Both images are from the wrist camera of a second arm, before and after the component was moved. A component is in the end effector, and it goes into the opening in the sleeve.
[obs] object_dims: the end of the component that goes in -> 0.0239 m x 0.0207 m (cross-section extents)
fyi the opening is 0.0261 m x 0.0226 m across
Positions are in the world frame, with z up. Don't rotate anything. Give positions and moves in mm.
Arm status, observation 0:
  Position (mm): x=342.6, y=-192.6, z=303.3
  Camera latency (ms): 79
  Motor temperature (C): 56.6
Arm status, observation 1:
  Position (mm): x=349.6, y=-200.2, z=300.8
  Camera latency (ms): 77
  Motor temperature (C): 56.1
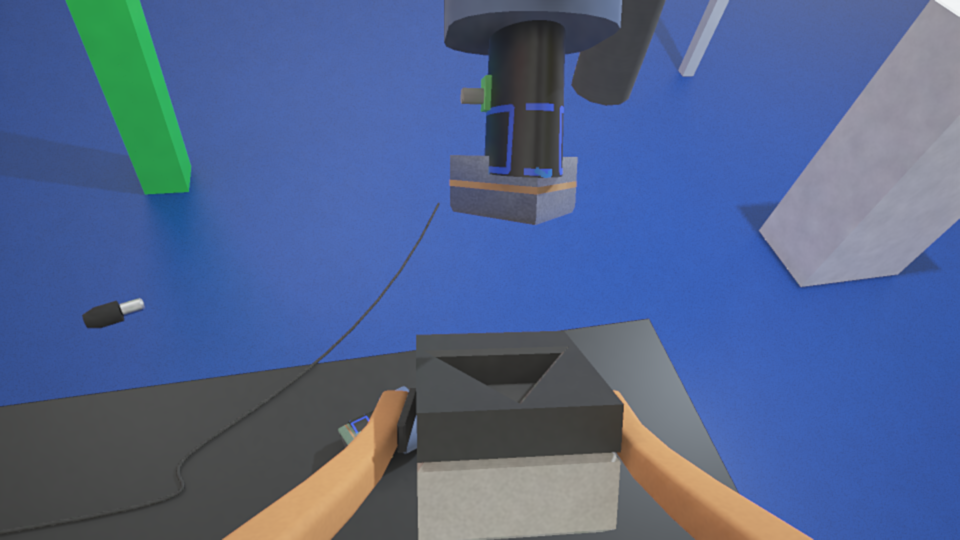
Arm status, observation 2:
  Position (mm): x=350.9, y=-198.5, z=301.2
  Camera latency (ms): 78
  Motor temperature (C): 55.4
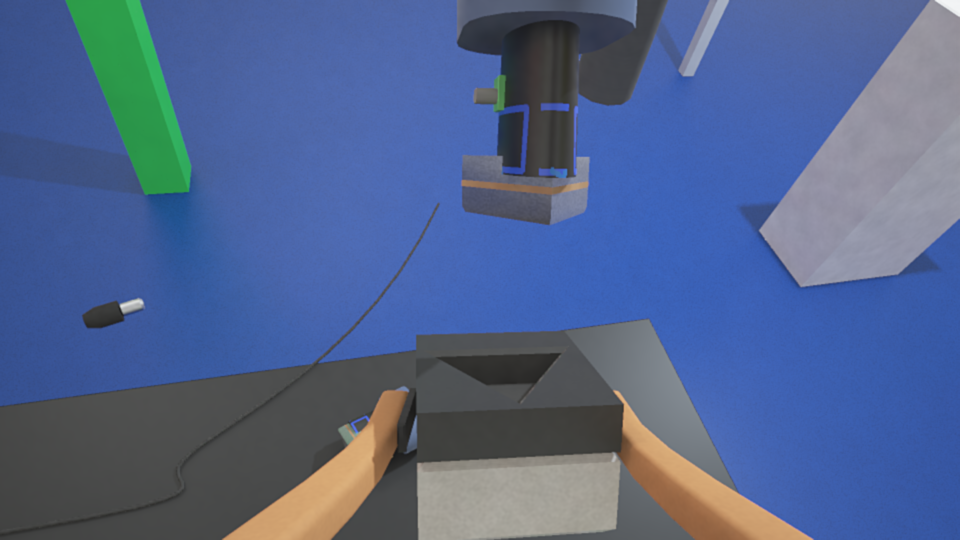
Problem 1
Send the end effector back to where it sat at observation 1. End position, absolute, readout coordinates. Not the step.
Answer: x=349.6, y=-200.2, z=300.8

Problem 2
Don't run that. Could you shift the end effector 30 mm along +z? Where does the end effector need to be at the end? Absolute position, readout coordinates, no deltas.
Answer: x=350.9, y=-198.5, z=331.2
